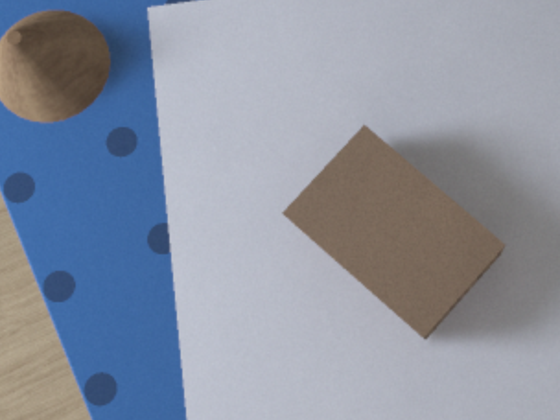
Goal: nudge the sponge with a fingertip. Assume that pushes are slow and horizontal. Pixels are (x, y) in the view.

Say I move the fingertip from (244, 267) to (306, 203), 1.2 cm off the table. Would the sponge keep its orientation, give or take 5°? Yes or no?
No
